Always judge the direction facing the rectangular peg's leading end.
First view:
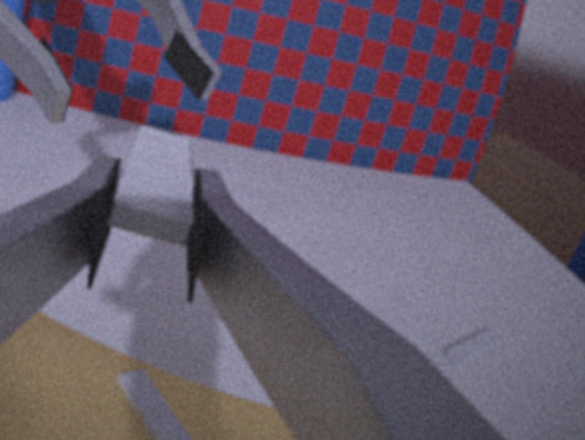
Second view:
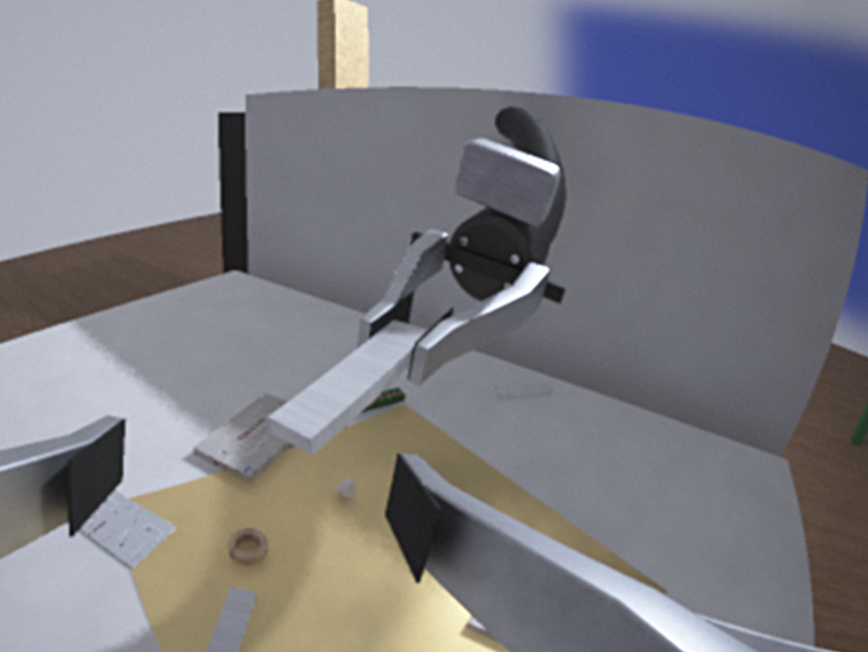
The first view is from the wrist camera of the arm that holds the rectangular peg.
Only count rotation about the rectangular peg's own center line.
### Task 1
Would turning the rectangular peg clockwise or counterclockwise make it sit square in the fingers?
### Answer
Clockwise
